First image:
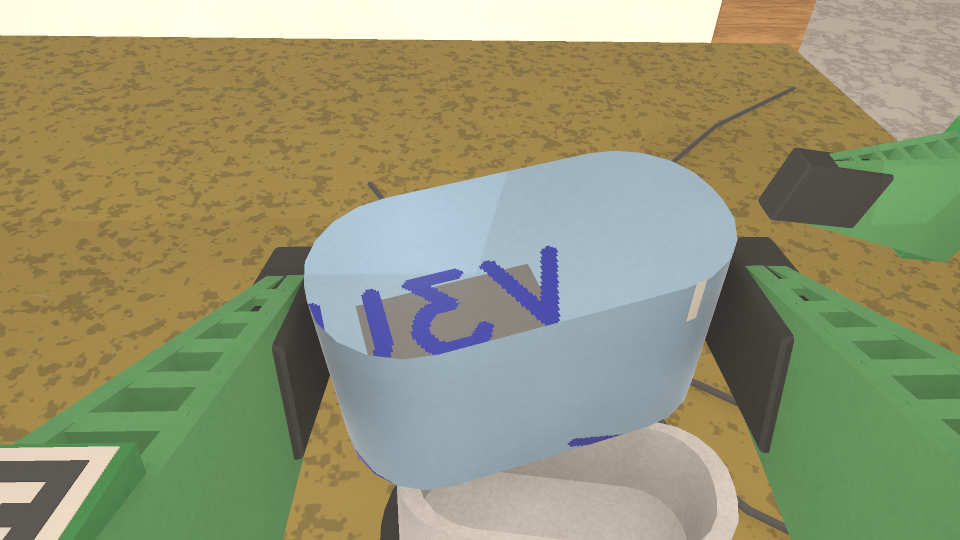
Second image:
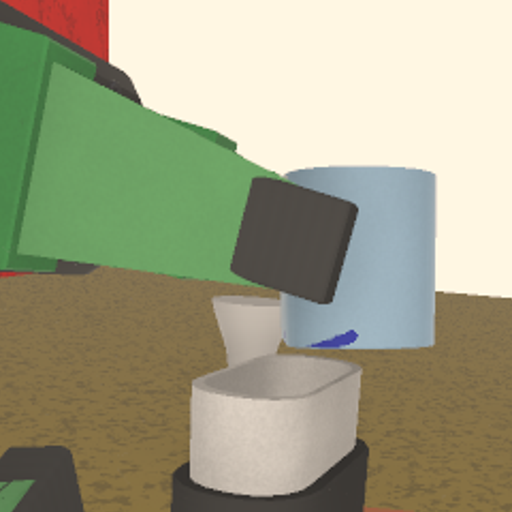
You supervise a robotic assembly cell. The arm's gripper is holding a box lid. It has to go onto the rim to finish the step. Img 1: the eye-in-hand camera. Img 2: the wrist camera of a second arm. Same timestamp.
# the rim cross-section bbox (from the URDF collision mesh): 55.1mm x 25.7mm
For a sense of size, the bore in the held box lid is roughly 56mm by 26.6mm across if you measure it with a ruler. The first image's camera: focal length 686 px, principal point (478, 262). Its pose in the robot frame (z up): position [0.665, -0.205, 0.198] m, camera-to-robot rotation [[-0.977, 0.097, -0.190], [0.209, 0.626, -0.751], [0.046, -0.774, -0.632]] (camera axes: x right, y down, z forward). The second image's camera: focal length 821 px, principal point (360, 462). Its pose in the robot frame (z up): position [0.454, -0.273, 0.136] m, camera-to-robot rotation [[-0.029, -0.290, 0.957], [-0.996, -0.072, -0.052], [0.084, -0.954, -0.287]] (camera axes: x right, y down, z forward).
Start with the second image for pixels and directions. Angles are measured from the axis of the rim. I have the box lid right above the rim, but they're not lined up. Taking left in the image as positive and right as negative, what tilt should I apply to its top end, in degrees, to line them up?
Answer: -5°

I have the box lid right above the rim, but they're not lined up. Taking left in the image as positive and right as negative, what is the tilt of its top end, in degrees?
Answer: 5°

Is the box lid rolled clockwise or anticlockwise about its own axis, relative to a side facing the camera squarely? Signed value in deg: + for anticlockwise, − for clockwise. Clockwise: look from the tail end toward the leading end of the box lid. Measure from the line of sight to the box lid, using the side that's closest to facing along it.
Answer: 7

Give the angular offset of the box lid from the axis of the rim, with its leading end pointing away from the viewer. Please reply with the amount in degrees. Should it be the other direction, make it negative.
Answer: -6

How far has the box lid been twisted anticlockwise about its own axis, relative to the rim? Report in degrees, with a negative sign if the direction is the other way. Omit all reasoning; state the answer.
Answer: 23

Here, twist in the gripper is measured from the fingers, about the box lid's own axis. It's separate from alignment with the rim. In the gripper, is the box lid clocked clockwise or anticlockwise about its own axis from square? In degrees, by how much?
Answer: 17° anticlockwise

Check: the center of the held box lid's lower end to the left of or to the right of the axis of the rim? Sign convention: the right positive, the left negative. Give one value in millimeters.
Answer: 14.5

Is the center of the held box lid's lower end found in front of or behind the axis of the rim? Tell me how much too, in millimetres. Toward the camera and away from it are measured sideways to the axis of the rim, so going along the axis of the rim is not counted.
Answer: 4.3 mm behind

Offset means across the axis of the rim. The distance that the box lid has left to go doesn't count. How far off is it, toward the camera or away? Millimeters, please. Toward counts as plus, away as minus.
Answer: -4.3 mm
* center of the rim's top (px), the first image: (565, 474)
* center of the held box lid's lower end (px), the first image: (520, 379)
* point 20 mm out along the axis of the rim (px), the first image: (582, 394)
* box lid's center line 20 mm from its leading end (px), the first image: (522, 302)
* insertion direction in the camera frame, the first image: [-0.05, 0.77, 0.63]
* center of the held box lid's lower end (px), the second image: (351, 341)
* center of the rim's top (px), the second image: (283, 373)
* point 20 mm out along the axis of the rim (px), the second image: (289, 281)
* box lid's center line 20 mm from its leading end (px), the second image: (350, 248)
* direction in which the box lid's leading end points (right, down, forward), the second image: [0.00, 0.98, 0.20]
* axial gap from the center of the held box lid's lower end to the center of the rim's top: 7.7 mm
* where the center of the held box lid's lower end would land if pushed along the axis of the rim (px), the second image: (348, 375)
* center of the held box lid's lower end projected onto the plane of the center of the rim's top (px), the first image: (516, 408)

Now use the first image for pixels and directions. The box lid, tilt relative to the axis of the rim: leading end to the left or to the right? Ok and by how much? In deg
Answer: 3° right
